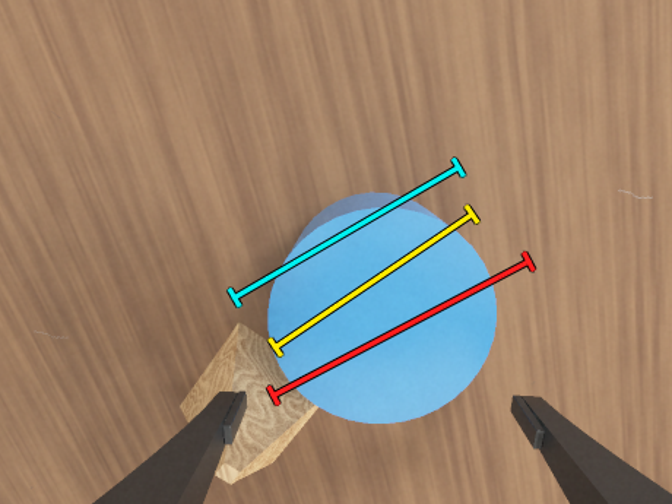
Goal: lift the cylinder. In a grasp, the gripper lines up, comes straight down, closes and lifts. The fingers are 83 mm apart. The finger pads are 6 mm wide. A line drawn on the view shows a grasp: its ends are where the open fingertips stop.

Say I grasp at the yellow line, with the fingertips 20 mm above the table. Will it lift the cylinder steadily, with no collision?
Yes
